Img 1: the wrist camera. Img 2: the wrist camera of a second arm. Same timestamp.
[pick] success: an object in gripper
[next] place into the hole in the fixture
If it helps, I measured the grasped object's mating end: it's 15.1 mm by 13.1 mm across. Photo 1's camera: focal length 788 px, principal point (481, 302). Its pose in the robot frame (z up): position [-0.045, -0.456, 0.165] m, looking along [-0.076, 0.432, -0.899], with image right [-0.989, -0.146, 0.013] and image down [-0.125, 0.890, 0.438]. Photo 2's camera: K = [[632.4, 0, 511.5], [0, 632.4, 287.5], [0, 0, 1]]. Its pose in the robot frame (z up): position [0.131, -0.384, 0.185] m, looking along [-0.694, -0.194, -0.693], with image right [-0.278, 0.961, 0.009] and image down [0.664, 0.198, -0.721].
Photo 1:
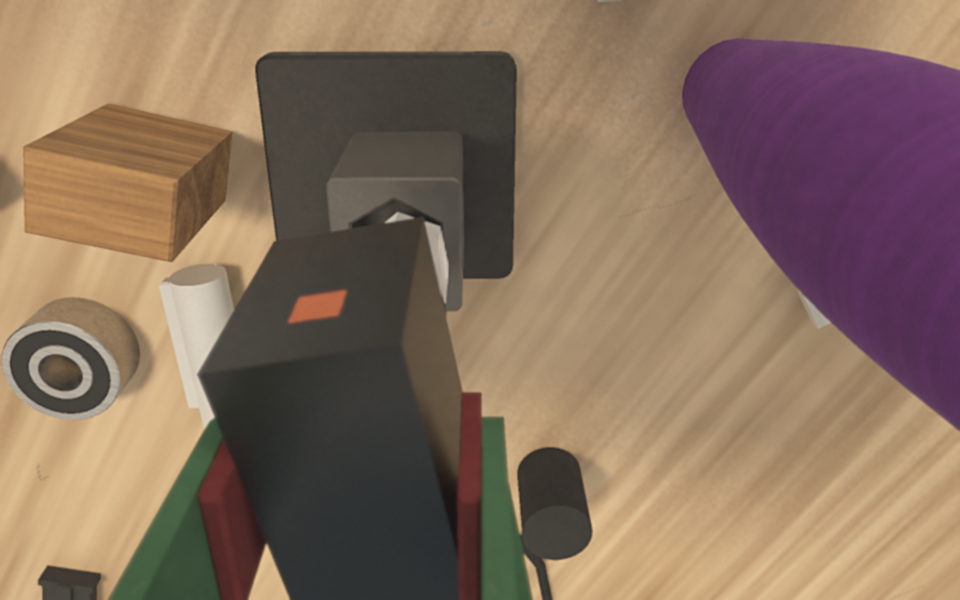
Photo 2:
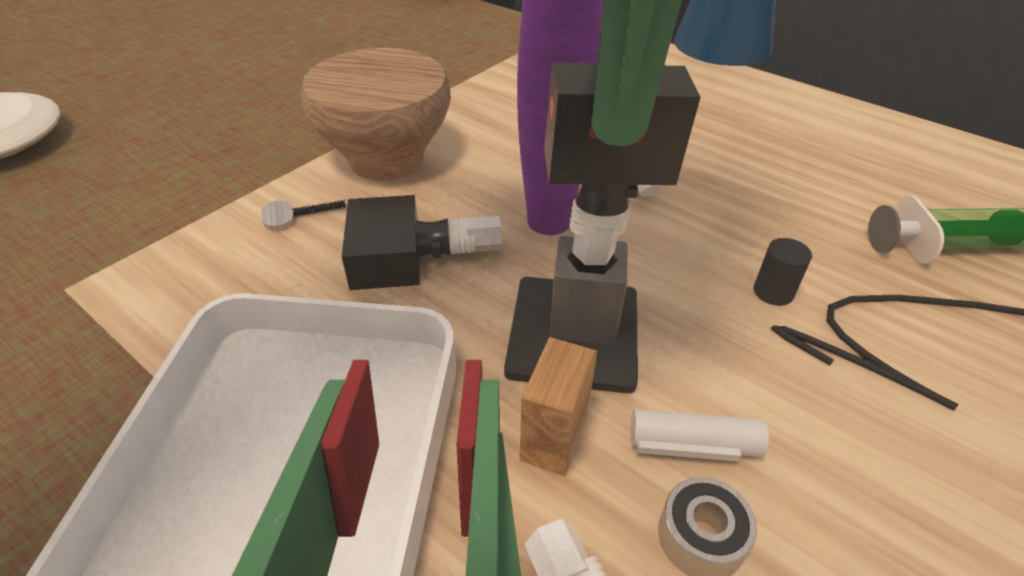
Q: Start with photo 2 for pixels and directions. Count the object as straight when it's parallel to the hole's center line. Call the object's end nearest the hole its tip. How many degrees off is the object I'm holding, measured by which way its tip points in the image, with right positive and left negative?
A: -2°
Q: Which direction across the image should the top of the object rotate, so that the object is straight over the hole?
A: Left
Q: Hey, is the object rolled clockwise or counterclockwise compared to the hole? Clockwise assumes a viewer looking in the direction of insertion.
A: counterclockwise
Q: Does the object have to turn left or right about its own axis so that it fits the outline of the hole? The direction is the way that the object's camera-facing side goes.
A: left
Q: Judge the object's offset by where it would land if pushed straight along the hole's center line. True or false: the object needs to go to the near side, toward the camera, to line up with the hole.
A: True
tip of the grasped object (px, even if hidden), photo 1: (407, 250)
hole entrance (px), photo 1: (396, 248)
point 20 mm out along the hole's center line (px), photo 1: (385, 298)
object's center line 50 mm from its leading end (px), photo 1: (372, 426)
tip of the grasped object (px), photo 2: (593, 253)
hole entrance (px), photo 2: (592, 257)
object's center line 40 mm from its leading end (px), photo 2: (610, 157)
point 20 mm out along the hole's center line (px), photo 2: (597, 212)
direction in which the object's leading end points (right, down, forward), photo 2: [-0.04, 0.71, 0.71]
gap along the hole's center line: 0.001 m
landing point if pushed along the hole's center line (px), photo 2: (592, 254)
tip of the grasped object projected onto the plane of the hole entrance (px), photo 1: (407, 249)
